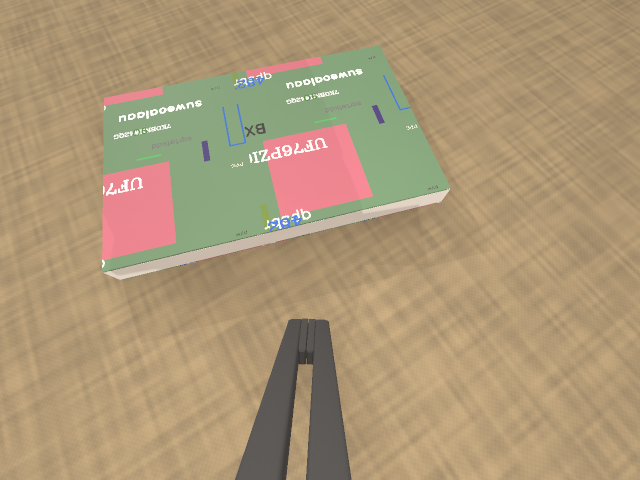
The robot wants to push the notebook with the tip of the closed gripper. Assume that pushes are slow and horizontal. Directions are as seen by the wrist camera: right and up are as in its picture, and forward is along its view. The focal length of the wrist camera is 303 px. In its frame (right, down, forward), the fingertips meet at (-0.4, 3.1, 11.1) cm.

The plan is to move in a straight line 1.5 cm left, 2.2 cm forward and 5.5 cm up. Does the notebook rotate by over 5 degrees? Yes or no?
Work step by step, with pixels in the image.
The push goes from (308, 324) to (276, 186).
In the image, it goes mostly up.
The center of mass is at (266, 148).
The push's line passes through the center of mass.
Pushing up, through the center of mass, slides it with almost no turn.
Answer: No
